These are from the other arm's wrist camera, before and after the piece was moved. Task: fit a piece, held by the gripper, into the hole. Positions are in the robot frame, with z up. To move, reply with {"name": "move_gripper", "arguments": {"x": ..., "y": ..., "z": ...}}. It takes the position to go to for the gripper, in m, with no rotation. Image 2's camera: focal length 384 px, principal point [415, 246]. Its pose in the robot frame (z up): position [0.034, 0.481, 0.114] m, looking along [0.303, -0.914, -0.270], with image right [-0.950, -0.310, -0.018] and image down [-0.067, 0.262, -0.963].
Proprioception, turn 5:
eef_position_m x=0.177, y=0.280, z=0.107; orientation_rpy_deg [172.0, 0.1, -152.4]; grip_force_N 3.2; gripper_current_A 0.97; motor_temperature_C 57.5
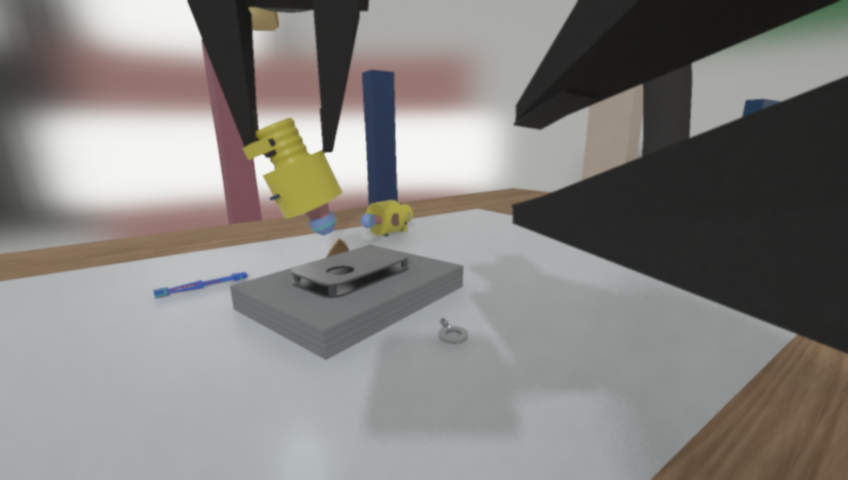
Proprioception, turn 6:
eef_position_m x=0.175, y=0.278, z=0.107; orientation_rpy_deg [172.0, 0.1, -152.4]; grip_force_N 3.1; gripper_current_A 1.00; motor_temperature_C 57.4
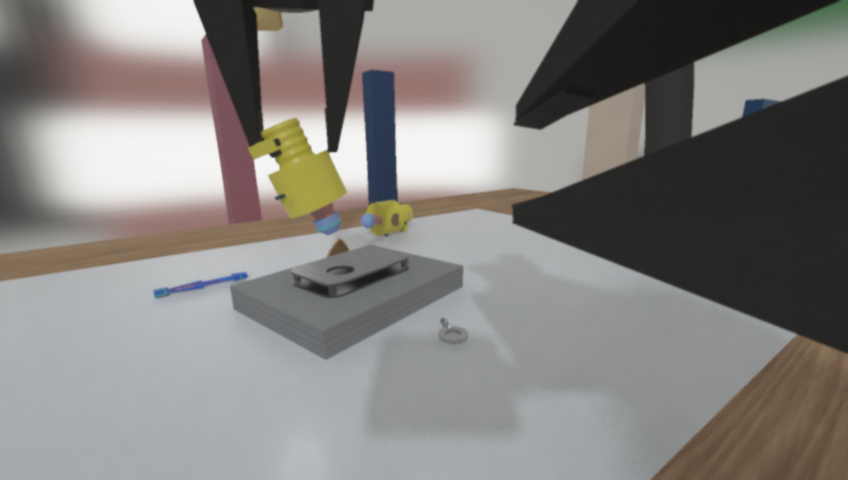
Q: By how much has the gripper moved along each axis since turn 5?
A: x=-0.002, y=-0.002, z=0.000
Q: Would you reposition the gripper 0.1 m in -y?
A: {"name": "move_gripper", "arguments": {"x": 0.175, "y": 0.178, "z": 0.107}}
